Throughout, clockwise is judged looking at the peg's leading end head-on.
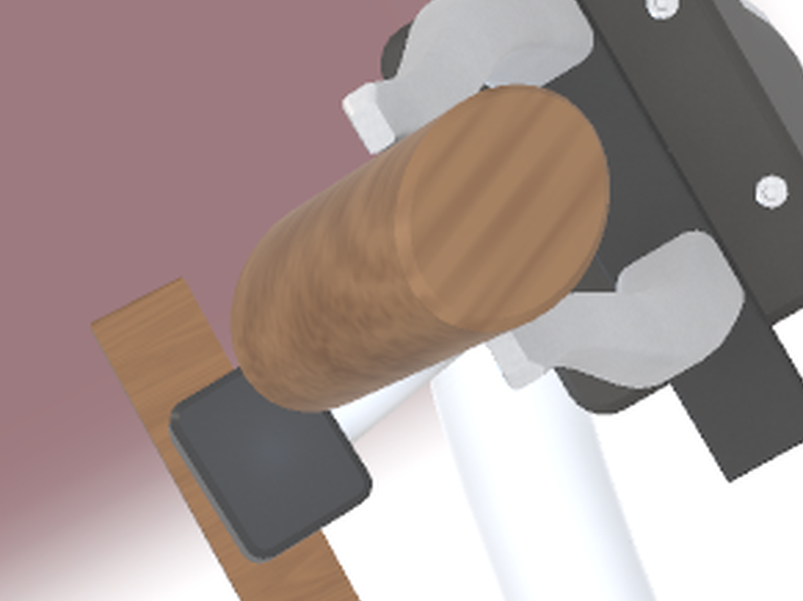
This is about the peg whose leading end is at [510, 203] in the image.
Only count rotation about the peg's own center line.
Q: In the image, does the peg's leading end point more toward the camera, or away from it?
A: Toward
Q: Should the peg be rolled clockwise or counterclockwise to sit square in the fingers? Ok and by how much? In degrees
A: 19 deg clockwise
